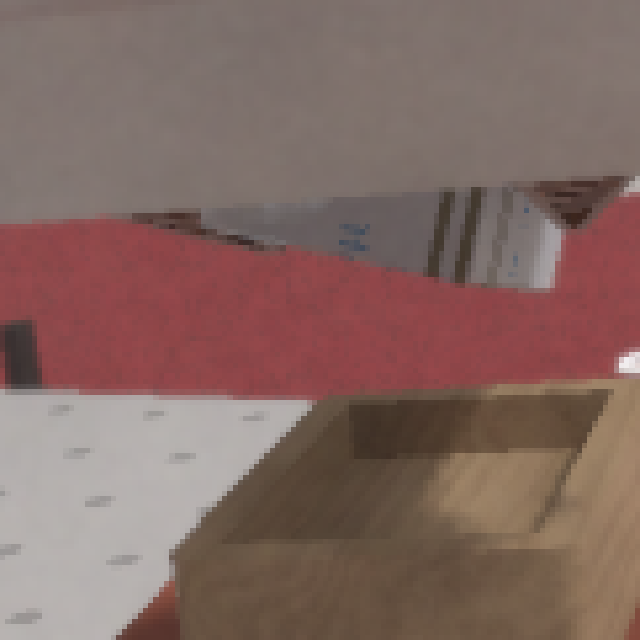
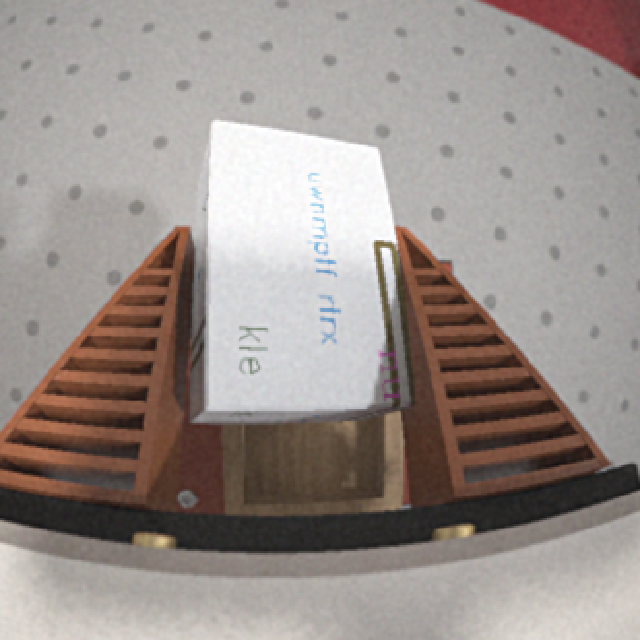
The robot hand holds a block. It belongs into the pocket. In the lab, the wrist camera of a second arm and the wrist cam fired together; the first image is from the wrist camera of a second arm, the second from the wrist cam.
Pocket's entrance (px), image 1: (432, 460)
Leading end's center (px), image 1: (386, 262)
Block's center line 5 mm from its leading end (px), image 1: (394, 225)
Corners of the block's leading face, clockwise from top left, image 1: (203, 228), (323, 243), (545, 291), (465, 285)
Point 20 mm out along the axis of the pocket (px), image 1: (412, 304)
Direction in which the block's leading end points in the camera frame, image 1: [-0.20, 0.98, 0.01]
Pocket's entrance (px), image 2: (314, 403)
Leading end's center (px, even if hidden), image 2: (274, 297)
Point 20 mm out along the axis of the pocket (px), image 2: (323, 414)
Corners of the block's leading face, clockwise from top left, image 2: (199, 187), (336, 204), (357, 418), (192, 420)
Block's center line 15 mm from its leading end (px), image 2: (296, 269)
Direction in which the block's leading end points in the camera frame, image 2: [-0.27, 0.40, 0.88]
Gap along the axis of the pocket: 20 mm
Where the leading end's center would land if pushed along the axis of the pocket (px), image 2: (274, 306)
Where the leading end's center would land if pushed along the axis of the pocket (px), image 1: (405, 405)

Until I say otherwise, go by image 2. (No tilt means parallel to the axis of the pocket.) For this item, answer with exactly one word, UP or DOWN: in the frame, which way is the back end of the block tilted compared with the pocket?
UP

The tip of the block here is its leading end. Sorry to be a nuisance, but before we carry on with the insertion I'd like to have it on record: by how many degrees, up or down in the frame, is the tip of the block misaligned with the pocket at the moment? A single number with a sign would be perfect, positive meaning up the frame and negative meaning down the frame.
-14.5°

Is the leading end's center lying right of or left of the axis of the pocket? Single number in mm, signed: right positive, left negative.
-10

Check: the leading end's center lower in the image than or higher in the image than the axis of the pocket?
Higher

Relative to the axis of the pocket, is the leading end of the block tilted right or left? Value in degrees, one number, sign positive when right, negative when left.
-15.5

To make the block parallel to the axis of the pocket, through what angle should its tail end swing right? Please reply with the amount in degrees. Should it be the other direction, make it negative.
-15.5

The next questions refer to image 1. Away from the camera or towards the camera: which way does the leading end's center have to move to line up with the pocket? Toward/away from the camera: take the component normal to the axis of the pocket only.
Towards
